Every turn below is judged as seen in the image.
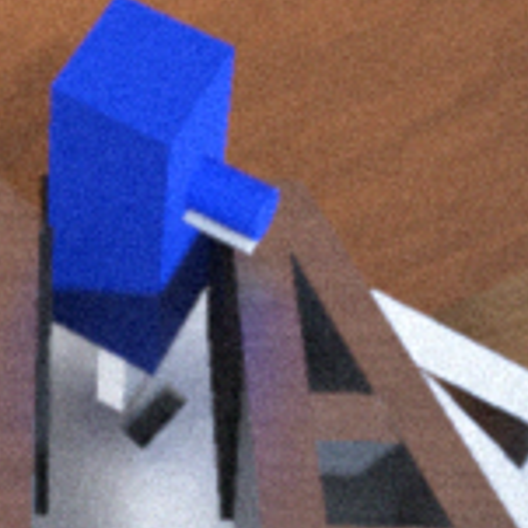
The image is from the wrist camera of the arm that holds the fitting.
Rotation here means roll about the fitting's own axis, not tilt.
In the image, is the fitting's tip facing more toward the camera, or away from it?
away
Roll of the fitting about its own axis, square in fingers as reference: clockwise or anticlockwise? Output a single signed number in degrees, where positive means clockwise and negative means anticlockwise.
+29
